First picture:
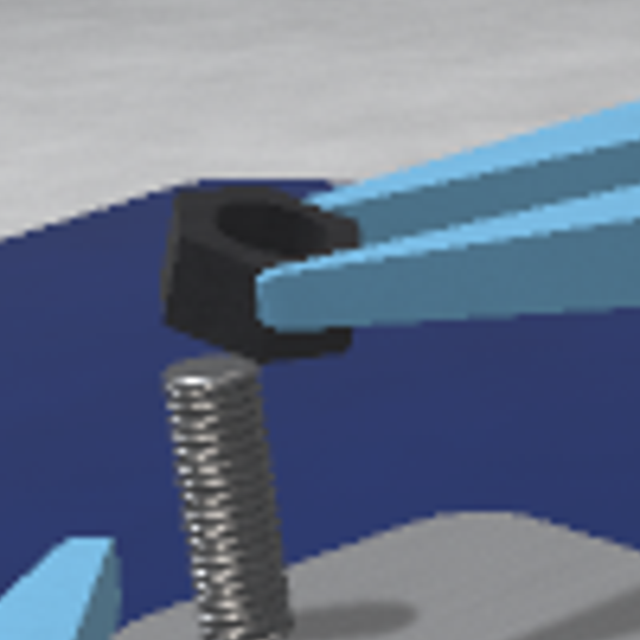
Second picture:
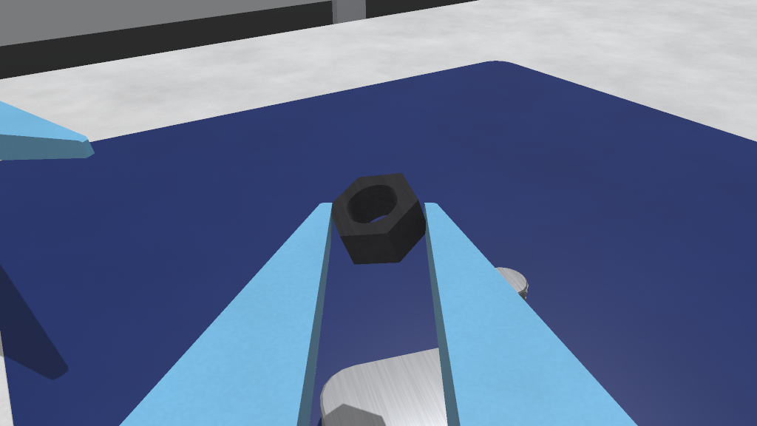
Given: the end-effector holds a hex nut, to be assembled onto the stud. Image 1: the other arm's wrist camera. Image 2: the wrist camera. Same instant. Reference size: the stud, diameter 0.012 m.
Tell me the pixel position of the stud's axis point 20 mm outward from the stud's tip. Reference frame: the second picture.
(513, 210)

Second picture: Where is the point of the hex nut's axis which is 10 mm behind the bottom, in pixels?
(372, 204)

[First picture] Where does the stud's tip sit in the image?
(210, 366)

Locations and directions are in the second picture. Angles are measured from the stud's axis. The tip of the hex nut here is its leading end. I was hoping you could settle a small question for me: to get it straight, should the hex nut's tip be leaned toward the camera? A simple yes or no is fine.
Yes

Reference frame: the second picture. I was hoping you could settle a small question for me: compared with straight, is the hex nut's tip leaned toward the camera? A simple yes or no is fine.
No

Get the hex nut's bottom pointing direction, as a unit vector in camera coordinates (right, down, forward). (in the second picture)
[0.30, 0.69, 0.66]

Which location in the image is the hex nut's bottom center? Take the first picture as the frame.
(253, 316)

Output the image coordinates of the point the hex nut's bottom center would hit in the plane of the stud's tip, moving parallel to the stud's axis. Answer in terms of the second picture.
(384, 274)

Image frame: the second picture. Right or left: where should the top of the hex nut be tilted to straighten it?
right

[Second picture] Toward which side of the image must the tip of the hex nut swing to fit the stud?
Left

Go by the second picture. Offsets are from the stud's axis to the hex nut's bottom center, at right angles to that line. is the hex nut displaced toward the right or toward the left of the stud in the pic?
toward the left

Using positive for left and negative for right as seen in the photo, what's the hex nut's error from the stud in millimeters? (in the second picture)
+29.6 mm

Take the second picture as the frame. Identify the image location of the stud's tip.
(504, 280)

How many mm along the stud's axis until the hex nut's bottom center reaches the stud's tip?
12.3 mm

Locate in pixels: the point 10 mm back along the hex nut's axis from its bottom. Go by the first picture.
(271, 229)

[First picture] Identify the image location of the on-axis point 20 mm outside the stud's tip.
(186, 199)

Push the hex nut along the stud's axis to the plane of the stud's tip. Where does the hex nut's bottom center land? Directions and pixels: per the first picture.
(267, 429)

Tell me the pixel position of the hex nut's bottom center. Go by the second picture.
(384, 233)

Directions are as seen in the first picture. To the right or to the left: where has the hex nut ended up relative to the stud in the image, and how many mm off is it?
To the right, 5.5 mm

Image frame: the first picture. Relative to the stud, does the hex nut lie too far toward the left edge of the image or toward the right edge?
It lies too far toward the right edge.
